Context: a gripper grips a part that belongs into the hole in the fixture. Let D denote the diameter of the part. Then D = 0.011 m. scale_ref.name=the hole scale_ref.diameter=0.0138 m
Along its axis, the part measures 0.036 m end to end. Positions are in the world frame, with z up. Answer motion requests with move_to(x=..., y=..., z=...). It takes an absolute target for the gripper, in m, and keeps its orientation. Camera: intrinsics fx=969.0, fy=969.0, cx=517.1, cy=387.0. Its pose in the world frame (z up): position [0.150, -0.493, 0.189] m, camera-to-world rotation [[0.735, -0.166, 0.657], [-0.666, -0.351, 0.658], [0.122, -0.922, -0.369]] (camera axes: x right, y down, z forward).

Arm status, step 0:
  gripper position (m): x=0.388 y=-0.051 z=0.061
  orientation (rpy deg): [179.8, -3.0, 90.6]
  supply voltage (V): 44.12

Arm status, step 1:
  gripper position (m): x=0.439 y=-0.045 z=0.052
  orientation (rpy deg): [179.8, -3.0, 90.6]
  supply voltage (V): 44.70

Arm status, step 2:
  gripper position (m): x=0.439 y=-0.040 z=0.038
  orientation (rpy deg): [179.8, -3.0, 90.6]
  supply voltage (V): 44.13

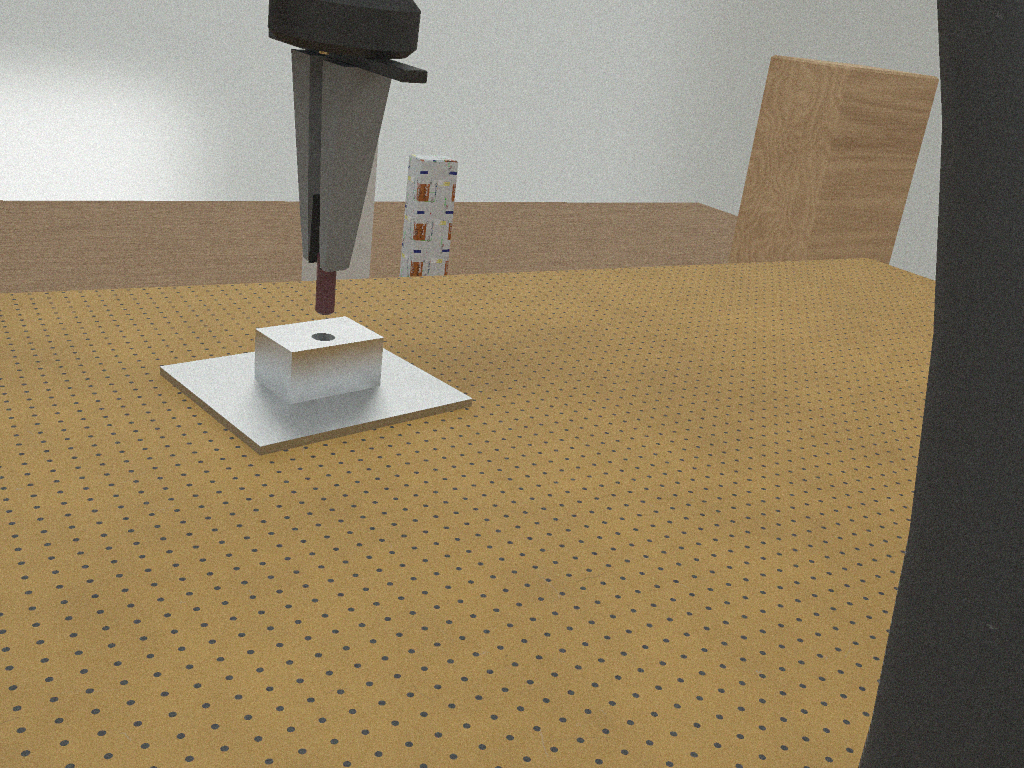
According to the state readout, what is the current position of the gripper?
x=0.439 y=-0.040 z=0.038
